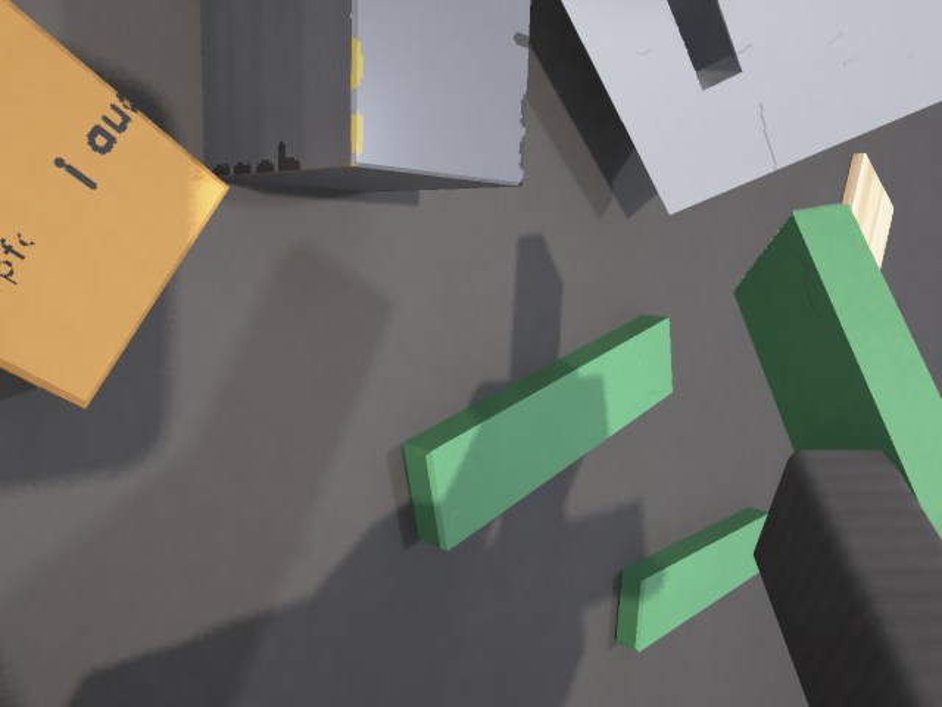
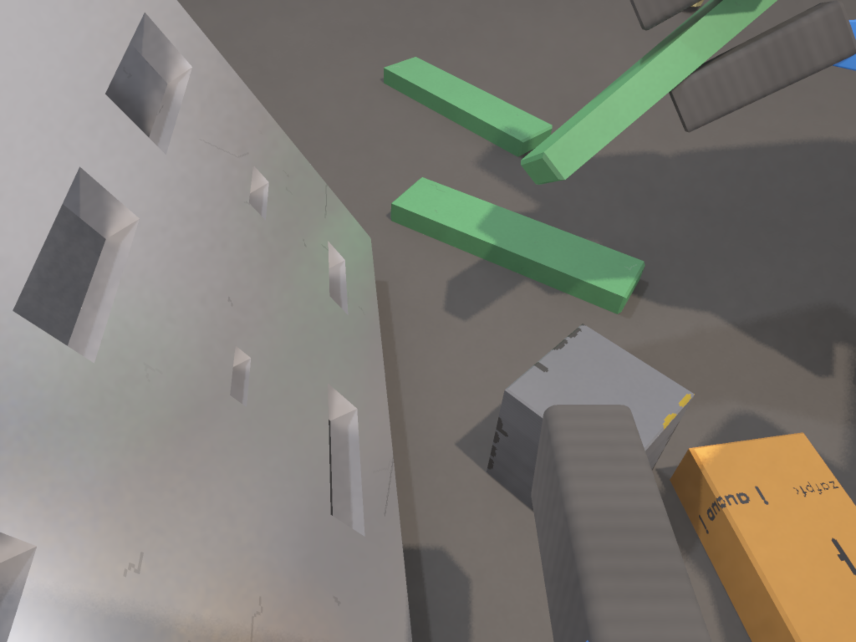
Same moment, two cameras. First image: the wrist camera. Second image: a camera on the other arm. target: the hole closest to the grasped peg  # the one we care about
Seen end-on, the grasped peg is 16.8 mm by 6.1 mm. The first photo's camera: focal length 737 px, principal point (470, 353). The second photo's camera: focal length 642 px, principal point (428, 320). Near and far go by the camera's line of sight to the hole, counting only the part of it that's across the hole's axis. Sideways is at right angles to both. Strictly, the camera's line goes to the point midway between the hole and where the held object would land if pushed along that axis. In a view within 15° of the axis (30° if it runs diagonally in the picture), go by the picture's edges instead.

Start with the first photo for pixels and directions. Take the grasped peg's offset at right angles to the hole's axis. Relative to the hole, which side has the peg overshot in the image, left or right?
Left
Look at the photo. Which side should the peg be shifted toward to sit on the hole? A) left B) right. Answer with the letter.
B
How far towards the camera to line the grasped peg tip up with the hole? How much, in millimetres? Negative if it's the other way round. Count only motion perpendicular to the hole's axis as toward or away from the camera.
+1
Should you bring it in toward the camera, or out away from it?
In toward the camera
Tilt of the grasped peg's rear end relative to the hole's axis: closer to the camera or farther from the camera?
Farther
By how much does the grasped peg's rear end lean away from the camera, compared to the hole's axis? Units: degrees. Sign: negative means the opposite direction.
+20
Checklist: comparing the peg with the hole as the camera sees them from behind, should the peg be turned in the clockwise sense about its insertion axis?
No
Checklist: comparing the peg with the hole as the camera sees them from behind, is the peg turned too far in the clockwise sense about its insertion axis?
Yes
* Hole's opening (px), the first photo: (705, 36)
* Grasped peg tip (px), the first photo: (783, 246)
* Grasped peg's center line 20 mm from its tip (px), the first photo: (854, 413)
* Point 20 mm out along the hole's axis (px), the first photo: (736, 111)
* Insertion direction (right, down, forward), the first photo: [0.00, -0.77, 0.64]
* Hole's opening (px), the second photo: (337, 277)
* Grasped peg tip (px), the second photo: (538, 171)
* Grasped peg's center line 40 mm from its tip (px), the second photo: (703, 32)
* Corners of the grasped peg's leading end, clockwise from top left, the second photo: (521, 165), (542, 158), (558, 179), (535, 184)
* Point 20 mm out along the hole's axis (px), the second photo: (422, 232)
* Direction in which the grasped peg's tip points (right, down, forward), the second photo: [-0.76, 0.64, 0.03]
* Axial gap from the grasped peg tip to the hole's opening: 45 mm
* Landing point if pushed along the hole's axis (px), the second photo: (339, 275)
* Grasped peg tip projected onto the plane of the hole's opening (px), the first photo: (703, 46)
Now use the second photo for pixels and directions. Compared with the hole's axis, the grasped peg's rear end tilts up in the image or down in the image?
Up
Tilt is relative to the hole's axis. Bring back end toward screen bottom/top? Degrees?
Toward screen bottom, 13°
